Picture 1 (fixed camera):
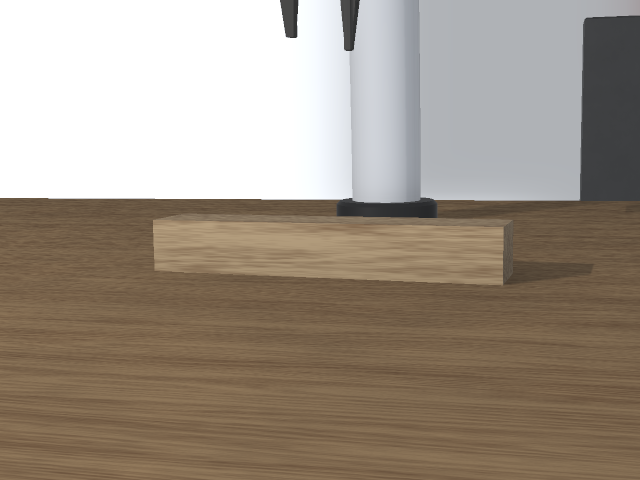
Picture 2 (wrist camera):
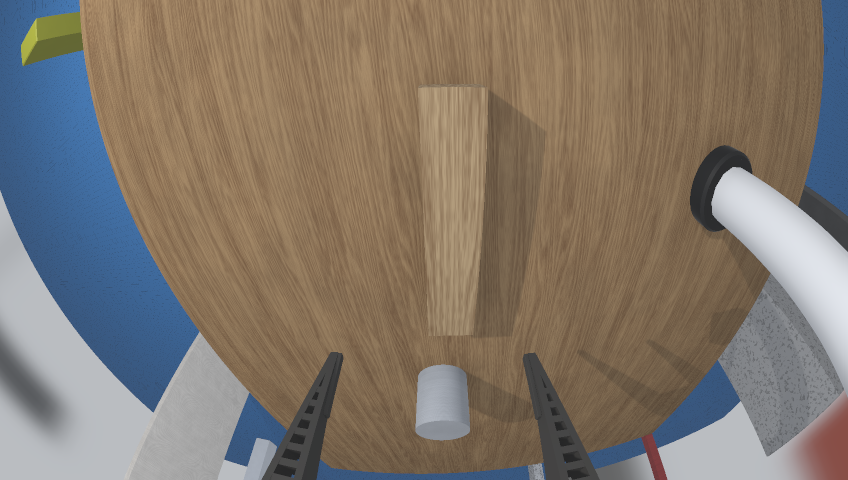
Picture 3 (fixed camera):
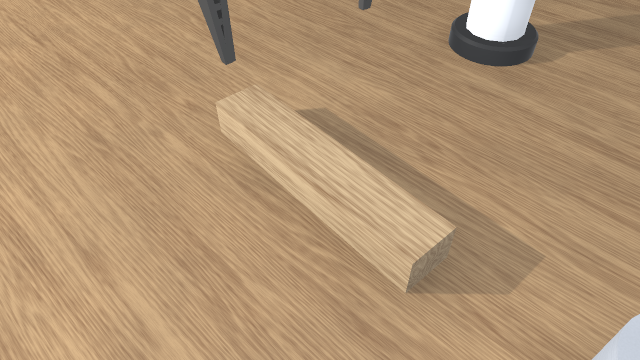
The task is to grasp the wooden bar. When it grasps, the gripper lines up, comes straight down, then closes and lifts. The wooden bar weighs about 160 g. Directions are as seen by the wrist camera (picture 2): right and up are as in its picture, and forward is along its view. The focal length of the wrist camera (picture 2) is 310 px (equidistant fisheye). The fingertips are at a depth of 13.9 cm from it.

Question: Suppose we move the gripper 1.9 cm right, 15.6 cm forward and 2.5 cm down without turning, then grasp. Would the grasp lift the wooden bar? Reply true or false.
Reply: false

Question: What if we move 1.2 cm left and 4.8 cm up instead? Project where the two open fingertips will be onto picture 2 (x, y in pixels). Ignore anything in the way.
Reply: [314, 256] and [501, 257]

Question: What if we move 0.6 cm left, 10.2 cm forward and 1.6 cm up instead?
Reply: [367, 290] and [477, 290]

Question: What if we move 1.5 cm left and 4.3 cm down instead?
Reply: [322, 424] and [487, 430]

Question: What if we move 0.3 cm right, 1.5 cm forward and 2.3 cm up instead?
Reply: [353, 304] and [521, 304]
